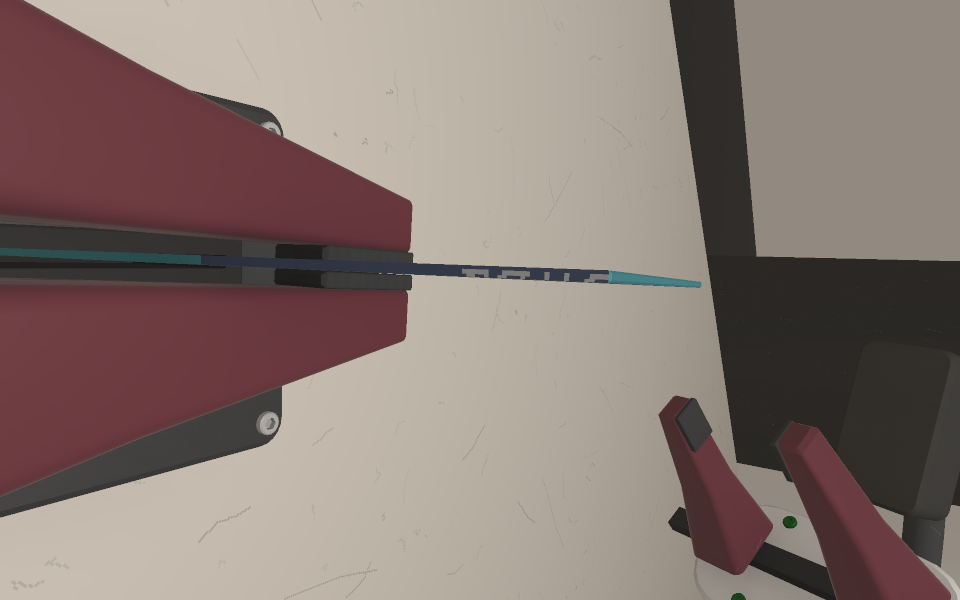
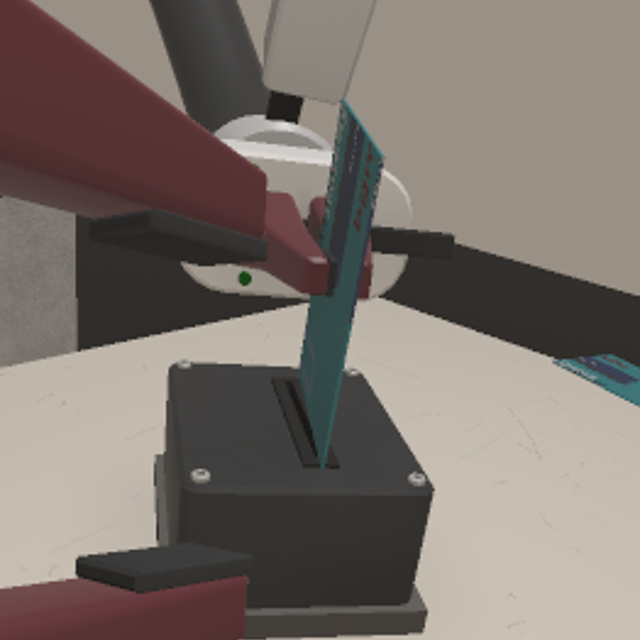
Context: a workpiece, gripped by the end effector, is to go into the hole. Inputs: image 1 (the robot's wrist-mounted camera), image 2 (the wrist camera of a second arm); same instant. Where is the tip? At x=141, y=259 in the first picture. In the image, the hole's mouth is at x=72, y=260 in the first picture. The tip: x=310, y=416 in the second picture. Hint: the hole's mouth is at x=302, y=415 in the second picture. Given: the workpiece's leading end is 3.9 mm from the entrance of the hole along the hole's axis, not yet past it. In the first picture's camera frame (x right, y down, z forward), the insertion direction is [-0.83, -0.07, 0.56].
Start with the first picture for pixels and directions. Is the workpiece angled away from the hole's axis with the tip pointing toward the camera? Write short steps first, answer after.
If it were straight, the workpiece would be seen about 29° from end-on
It's seen about 37° from end-on
Its tail end leans 37 - 29 = 8° away from the camera, so its tip points toward the camera
=> Yes
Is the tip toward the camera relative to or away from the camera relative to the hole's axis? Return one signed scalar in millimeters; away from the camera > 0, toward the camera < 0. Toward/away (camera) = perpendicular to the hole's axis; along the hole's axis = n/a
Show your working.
The first picture: tip at x=141, y=259, hole at x=72, y=260
The second picture: tip at x=310, y=416, hole at x=302, y=415
Let g be the gap along the axis, d the offset away from the first picture's camera, and s the offset downward in the first picture
s ≈ -0.8 mm
In the first picture it looks 9.8 mm out along the axis: 0.4 g + 0.91 d + 0.01 s = 9.8
In the second picture it looks 0.0 mm out along the axis: 0.91 g - 0.4 d - 0.07 s = 0.0
Solving: g = 3.9 mm, d = 9.1 mm
=> 9.1
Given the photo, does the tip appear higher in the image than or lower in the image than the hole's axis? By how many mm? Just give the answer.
0.8 mm higher
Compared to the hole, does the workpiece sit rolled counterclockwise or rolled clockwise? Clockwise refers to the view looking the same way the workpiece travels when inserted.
Clockwise
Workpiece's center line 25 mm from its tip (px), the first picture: x=252, y=264
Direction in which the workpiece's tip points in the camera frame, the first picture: [-0.90, -0.06, 0.44]
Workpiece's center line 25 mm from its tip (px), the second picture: x=322, y=343
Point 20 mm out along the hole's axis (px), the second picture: x=309, y=356
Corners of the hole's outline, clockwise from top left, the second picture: x=284, y=381, x=291, y=381, x=323, y=457, x=314, y=456
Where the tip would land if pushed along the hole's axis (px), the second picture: x=308, y=428
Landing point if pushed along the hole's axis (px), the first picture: x=129, y=258
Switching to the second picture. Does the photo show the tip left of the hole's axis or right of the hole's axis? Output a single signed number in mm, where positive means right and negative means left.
2.5
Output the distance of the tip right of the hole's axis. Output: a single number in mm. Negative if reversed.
2.5
